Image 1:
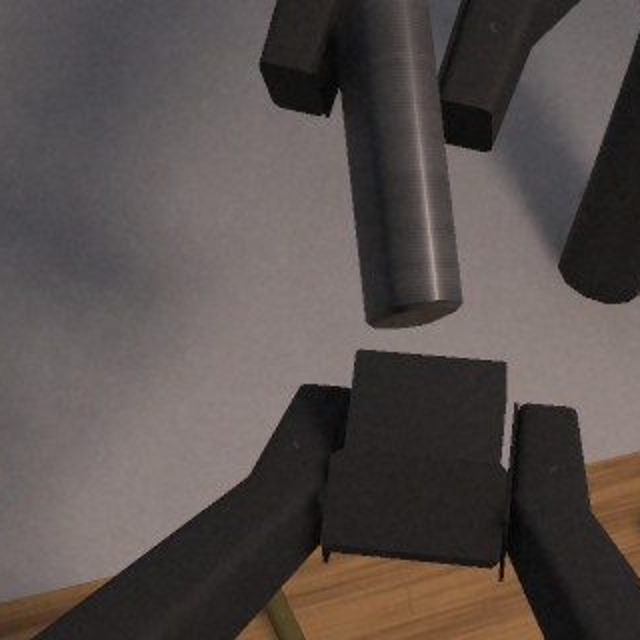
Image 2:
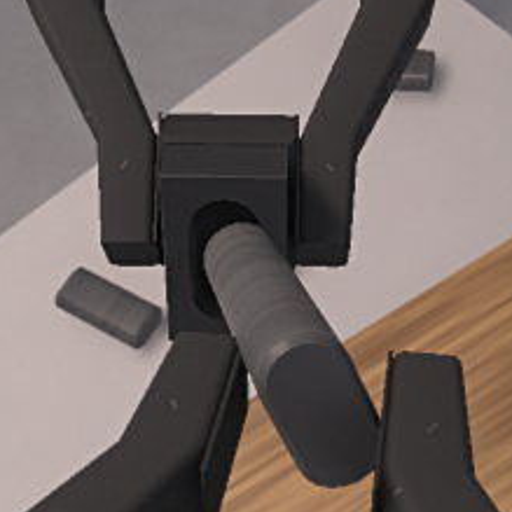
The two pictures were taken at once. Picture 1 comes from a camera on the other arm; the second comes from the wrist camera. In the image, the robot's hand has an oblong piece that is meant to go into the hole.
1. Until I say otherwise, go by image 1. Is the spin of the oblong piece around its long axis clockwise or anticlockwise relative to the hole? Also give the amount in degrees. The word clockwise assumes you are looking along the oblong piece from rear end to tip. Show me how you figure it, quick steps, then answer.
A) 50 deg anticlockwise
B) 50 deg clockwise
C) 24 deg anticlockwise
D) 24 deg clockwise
Across its tip, its midline runs from (382, 321) to (443, 317)
Matched to the hole, that would run from (381, 322) to (445, 315)
So it's rolled about 24° anticlockwise
Answer: C
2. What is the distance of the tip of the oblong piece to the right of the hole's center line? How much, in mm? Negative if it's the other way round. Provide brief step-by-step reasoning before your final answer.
Tip at (413, 319), hole at (439, 376)
Gap along the axis ≈ 9.4 mm
Pushed straight in, it lands at (407, 373)
Its miss has a component of 32.6 px to the left
Scale that way ≈ 5.99 px/mm
Offset = 32.6 / 5.99 = 5.4 mm
Answer: -5.4
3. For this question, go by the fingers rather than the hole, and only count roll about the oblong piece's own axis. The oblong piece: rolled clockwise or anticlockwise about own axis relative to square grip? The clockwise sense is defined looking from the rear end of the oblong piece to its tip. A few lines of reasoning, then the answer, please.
Across its tip, its midline runs from (382, 321) to (443, 317)
Square in the fingers, that would run from (381, 323) to (445, 315)
So it's rolled about 27° anticlockwise
Answer: Anticlockwise
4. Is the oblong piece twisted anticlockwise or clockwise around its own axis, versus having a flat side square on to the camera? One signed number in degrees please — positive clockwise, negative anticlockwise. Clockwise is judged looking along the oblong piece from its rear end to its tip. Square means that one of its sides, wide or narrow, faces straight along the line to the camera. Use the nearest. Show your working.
Across its tip, its midline runs from (382, 321) to (443, 317)
Square to the camera, that would run from (381, 322) to (445, 315)
So it's rolled about 19° anticlockwise
Answer: -19
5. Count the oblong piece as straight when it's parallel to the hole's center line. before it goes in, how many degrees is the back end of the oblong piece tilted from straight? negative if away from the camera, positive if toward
+7°
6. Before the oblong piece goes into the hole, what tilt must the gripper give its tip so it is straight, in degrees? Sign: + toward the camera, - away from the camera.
+7°
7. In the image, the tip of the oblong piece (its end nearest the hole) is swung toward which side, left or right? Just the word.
right
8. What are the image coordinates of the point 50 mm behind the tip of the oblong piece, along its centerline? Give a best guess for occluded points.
(381, 30)
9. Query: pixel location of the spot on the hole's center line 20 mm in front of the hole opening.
(451, 262)
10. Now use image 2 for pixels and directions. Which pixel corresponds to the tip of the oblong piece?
(254, 284)
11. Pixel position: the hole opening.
(225, 262)
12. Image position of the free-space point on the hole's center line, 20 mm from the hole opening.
(220, 316)
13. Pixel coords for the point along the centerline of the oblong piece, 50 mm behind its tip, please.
(322, 411)
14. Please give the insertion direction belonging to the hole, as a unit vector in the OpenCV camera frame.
[-0.06, -0.50, 0.86]
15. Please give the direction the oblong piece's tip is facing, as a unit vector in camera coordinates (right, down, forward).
[-0.27, -0.37, 0.89]
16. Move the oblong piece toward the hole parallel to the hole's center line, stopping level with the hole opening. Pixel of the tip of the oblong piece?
(255, 260)
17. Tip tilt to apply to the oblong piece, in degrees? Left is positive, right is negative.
-11°
